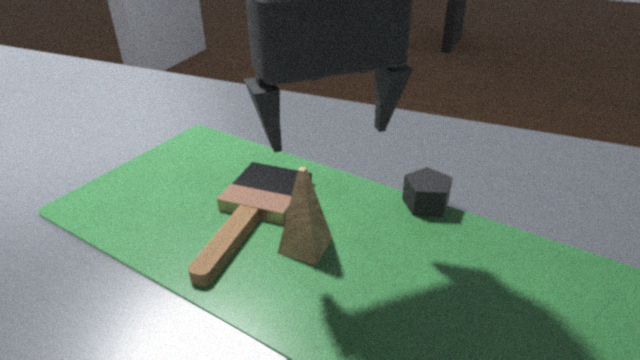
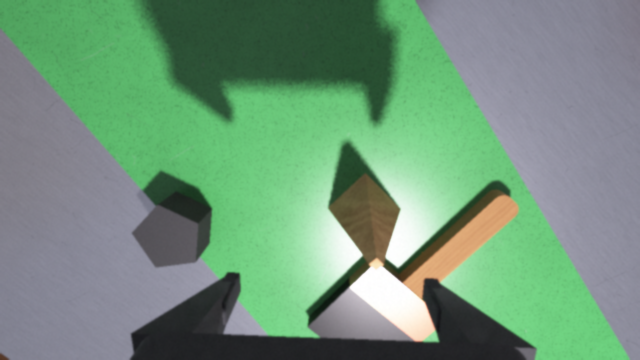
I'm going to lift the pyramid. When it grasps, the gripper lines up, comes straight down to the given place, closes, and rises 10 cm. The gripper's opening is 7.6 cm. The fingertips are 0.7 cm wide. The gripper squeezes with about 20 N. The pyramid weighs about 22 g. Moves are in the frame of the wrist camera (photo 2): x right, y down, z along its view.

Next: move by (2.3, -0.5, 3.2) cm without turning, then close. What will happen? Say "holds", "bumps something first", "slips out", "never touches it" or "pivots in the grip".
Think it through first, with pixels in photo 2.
Open fingertips: (300, 253) and (451, 257)
Their height above the table: 6.5 cm
Way in: clear.
The fingers overlap it by 1.1 cm from their tips.
Width at the pads: 1.2 cm
Once gripped, the pads press on it about 15° from head-on.
Weight: about 22 g
Center of mass: (366, 220), 0.1 cm horizontally from the middle of where it's gripped
The pads can hold that.
Answer: holds

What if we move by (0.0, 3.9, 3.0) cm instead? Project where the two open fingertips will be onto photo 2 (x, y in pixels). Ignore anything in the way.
(253, 342) and (405, 348)

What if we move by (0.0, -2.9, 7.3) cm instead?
(266, 202) and (389, 205)

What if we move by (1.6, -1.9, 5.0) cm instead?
(288, 223) and (425, 226)

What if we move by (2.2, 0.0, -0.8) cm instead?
(292, 287) and (485, 293)

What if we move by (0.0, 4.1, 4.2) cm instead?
(257, 336) and (400, 341)

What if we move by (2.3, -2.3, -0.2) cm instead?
(295, 228) and (480, 232)

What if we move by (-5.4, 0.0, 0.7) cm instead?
(121, 277) and (293, 283)
